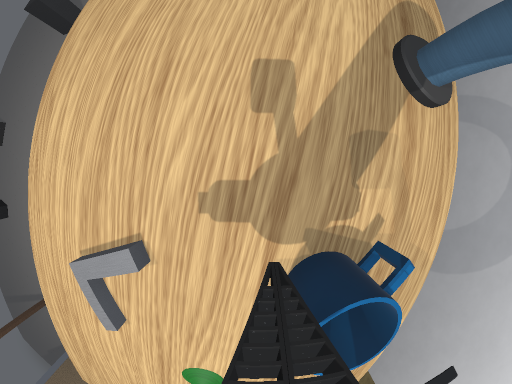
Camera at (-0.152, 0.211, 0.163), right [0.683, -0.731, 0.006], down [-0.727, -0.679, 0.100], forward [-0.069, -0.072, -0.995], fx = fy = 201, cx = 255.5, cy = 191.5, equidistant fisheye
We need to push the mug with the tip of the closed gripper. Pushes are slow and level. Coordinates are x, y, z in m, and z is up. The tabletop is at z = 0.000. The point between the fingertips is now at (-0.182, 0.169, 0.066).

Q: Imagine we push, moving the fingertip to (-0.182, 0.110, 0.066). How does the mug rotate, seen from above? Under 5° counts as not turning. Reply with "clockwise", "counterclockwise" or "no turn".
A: no turn

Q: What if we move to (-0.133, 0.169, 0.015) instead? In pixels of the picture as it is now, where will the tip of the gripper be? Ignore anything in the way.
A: (312, 190)

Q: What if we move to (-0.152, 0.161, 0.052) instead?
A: (316, 230)

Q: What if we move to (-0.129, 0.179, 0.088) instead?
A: (352, 186)

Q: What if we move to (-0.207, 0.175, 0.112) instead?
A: (225, 352)

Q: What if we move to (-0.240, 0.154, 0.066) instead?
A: (227, 335)

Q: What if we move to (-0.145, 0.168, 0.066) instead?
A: (325, 220)

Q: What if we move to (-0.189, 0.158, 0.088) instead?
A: (285, 311)
